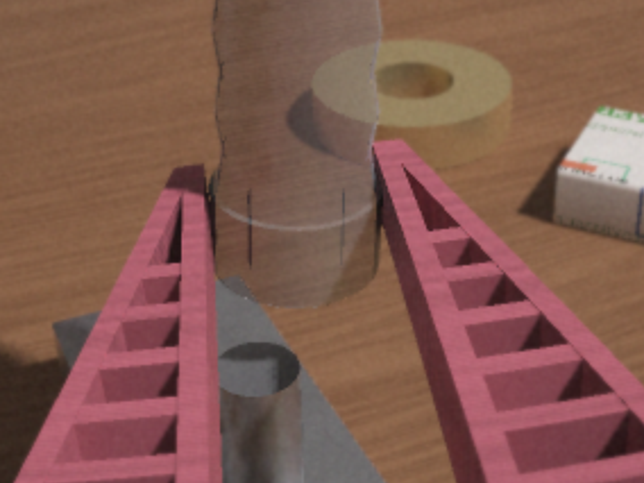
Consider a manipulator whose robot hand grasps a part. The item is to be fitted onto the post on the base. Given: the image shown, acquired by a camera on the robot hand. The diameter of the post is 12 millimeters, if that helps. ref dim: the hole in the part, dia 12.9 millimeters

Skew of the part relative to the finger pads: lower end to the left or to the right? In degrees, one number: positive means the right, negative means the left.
-5

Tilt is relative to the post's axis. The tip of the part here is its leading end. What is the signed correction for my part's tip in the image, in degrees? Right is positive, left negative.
3°

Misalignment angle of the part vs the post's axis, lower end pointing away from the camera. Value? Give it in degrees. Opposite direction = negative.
0

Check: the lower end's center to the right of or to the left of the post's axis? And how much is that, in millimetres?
6.1 mm right

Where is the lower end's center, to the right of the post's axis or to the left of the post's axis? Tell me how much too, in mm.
6.1 mm right

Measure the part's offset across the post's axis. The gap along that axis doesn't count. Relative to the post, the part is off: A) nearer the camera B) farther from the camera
B

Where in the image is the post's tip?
(256, 368)

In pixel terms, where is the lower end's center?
(295, 259)

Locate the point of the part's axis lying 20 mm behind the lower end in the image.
(296, 131)

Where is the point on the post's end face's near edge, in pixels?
(257, 396)

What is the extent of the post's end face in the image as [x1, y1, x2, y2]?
[212, 341, 300, 396]

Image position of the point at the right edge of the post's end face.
(300, 366)

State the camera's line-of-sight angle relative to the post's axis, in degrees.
51

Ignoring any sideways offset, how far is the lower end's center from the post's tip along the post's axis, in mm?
11.8 mm

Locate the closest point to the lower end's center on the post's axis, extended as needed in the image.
(251, 299)

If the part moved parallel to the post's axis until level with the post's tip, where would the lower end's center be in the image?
(298, 327)
